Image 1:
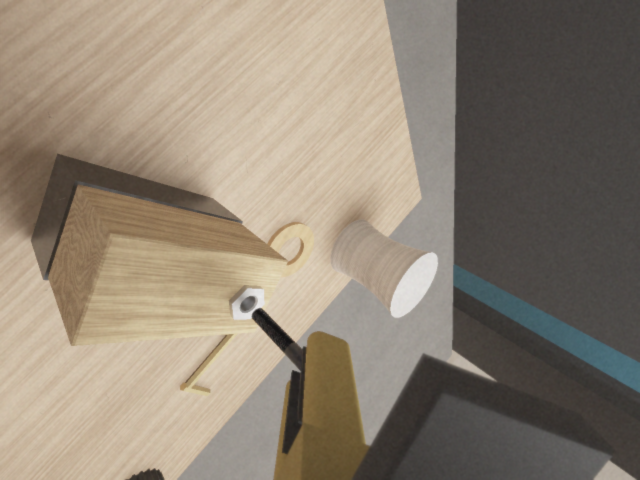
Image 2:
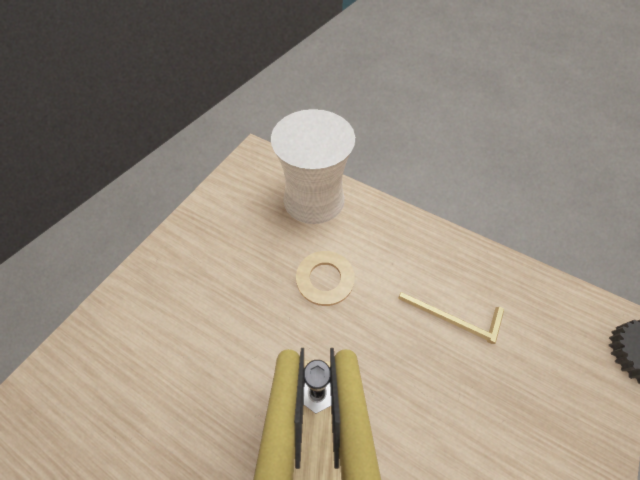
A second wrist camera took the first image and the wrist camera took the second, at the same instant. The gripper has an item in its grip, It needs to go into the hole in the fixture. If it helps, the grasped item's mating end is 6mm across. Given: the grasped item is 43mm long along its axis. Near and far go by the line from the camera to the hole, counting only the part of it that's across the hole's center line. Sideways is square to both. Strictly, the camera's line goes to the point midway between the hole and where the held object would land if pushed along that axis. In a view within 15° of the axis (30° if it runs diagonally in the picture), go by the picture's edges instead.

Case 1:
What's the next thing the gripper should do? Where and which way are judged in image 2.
It's lined up and straight, so slide it straight in.
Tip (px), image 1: [257, 313]
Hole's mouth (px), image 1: [249, 304]
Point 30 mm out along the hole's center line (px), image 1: [292, 349]
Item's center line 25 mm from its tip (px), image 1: [294, 352]
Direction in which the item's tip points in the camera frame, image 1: [-0.65, -0.45, 0.61]
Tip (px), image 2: [317, 390]
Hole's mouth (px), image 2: [317, 392]
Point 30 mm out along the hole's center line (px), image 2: [317, 381]
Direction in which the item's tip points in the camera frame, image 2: [0.00, 0.50, 0.87]
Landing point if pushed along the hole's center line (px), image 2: [317, 392]
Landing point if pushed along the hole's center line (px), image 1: [248, 304]
